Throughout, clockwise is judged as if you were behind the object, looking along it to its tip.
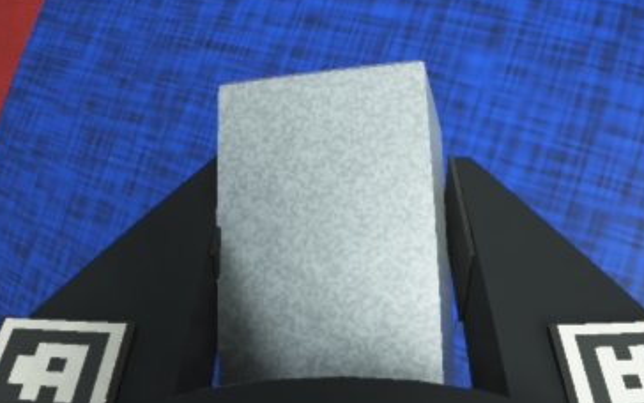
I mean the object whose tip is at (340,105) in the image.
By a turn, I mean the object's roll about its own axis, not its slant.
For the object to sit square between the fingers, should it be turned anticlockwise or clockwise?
clockwise
